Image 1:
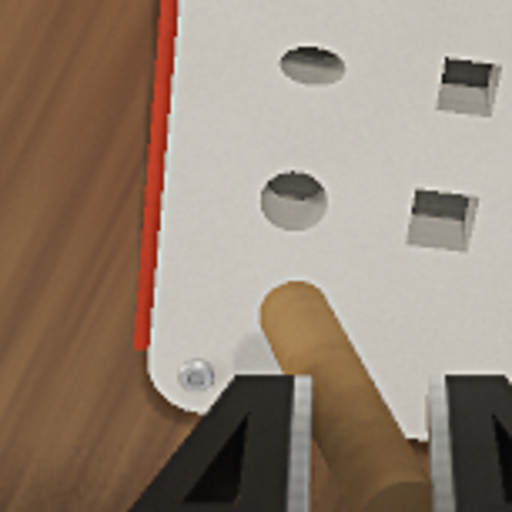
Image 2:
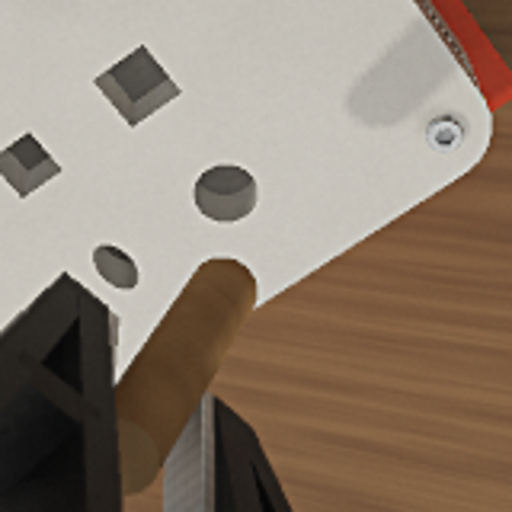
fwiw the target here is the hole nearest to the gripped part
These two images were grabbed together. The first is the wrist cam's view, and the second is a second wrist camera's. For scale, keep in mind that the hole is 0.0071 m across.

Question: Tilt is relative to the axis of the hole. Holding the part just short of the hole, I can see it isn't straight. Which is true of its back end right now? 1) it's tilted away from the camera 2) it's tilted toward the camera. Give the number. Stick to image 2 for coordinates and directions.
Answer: 2
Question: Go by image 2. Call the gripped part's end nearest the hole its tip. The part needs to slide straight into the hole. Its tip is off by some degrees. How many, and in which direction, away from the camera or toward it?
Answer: 8 degrees, away from the camera.
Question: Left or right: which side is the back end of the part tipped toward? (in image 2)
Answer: Left
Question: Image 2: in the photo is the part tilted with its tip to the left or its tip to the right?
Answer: right
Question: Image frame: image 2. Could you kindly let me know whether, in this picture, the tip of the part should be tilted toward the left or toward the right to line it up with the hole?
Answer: The tip should be tilted toward the left.
